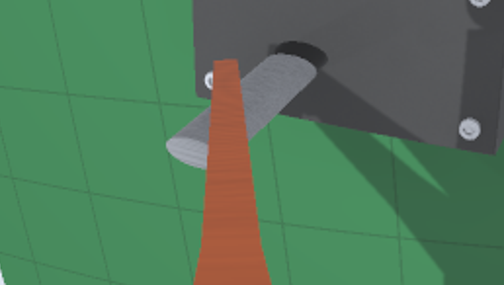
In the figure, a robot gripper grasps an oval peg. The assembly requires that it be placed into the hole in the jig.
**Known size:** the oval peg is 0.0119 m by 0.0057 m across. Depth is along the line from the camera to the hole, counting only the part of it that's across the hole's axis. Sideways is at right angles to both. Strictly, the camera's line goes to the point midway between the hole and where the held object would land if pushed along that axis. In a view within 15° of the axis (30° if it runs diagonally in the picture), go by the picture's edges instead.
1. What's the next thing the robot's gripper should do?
Shift the oval peg 1 mm toward the top of the picture and 2 mm nearer to the camera. Then guide it straight in.
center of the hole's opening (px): (301, 55)
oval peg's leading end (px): (290, 67)
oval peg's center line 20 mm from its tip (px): (245, 108)
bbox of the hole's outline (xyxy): [275, 41, 327, 69]
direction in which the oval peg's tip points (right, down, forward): [0.50, -0.26, 0.83]
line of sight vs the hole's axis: 32.9°
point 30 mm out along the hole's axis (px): (231, 112)
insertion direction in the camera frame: [0.50, -0.23, 0.84]
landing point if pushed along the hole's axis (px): (297, 61)
